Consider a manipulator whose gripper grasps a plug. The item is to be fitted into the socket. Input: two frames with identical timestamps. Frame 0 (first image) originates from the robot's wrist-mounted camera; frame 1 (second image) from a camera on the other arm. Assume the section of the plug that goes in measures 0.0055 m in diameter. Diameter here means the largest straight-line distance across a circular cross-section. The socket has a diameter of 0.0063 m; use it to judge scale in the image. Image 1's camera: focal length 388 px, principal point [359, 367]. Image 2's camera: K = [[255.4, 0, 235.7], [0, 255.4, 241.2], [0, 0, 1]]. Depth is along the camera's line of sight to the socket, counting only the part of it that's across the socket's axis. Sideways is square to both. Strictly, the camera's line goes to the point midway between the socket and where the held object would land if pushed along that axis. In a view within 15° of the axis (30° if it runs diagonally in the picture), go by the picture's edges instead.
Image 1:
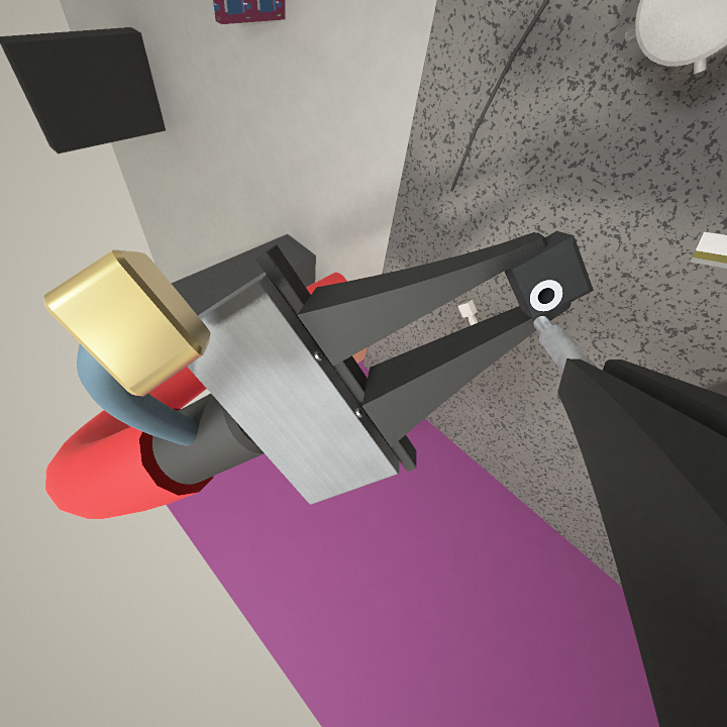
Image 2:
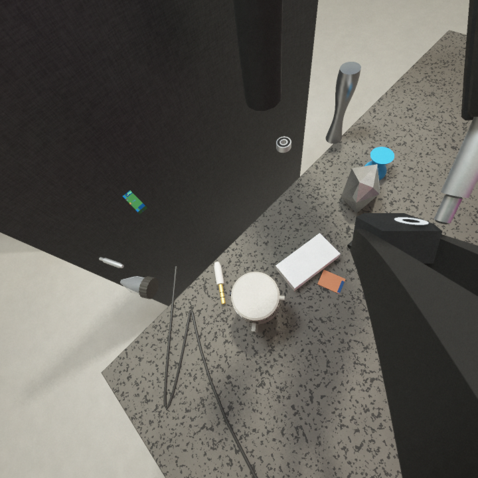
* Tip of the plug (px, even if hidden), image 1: [540, 321]
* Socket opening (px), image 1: [546, 295]
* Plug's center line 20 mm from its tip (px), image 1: [562, 348]
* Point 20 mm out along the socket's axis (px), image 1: [572, 312]
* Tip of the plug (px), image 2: [441, 222]
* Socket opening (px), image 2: [410, 220]
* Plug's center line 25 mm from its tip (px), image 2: [473, 155]
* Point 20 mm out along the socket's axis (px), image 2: [422, 170]
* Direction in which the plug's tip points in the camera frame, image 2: [-0.12, 0.91, 0.40]
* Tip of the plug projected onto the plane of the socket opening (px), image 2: [440, 224]
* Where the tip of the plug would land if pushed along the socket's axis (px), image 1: [539, 320]
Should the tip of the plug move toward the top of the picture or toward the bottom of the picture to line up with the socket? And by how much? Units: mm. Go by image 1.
Up, 9.7 mm
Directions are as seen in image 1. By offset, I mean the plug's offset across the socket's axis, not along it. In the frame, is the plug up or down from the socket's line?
It's down from the line in the frame.
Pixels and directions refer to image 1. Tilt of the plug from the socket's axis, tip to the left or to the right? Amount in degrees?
0°
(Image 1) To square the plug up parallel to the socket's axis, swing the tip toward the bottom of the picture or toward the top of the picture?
Down
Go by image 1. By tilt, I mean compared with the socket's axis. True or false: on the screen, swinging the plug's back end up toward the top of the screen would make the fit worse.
False
